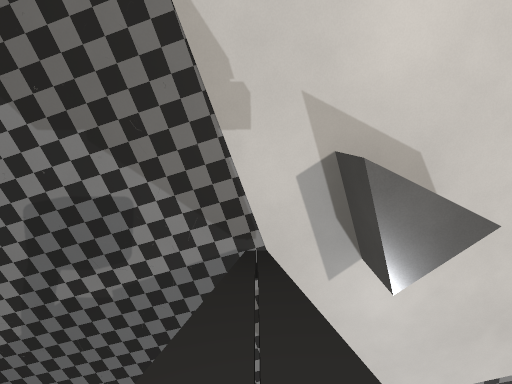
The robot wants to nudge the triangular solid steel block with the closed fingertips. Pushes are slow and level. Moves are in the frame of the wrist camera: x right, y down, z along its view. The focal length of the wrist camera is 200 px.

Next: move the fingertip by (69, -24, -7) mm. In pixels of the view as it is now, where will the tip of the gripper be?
(376, 216)

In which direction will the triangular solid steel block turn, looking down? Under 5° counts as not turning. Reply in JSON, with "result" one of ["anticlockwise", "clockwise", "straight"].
{"result": "straight"}

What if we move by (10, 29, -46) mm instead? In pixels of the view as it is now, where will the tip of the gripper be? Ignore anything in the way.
(281, 369)

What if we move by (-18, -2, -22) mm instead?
(219, 262)

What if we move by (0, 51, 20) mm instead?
(255, 318)

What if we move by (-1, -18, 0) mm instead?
(254, 224)

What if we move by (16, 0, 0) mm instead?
(282, 254)

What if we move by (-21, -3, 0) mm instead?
(221, 248)
